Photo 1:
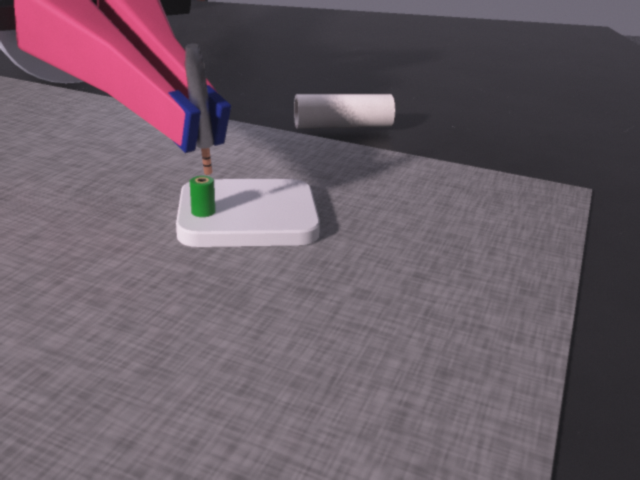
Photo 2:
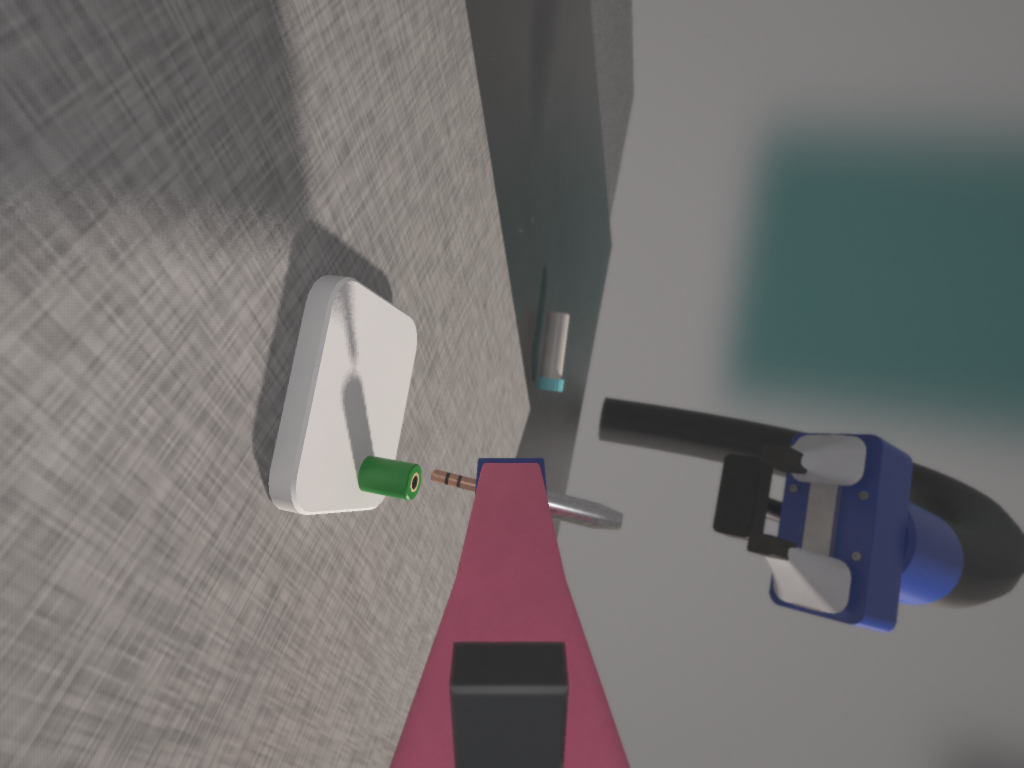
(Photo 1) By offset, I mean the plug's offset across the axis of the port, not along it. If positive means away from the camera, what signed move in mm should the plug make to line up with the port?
+2 mm
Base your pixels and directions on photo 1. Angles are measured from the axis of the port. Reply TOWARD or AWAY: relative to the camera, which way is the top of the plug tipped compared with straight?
TOWARD
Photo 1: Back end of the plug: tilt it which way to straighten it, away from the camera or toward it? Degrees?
Away from the camera, 9°
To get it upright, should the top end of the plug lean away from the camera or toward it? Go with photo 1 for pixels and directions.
away
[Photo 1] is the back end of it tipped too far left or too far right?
left
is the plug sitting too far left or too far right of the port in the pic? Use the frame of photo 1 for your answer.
too far right
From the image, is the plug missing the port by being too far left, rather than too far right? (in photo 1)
No
